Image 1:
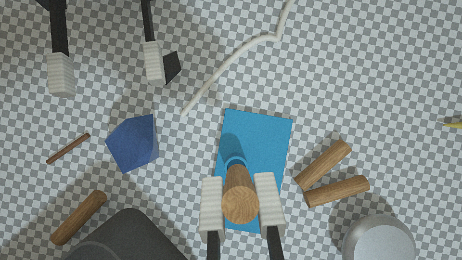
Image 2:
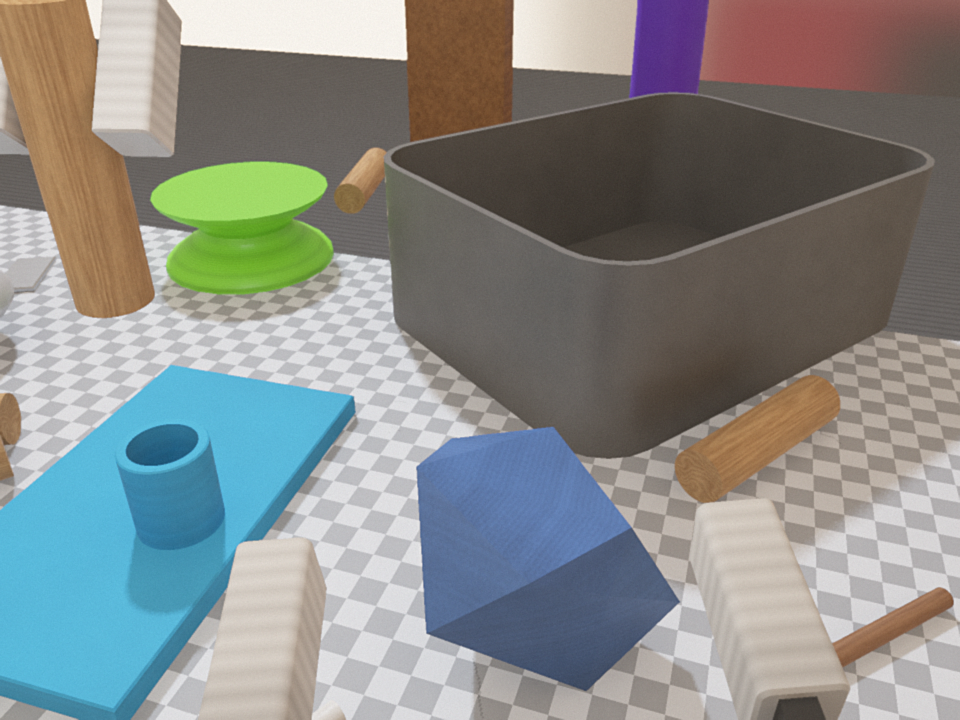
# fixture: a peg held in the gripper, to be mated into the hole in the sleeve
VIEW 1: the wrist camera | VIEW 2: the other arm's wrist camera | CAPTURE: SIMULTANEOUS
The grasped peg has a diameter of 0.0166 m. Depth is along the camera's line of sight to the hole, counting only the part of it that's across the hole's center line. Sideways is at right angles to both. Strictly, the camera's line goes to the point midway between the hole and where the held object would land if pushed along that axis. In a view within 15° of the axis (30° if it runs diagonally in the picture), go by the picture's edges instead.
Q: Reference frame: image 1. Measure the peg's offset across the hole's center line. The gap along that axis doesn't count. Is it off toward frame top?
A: Yes
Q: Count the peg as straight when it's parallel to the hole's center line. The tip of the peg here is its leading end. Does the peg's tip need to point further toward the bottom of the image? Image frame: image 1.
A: No
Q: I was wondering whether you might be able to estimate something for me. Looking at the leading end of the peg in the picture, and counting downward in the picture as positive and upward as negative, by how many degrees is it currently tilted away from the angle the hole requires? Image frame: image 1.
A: +2°
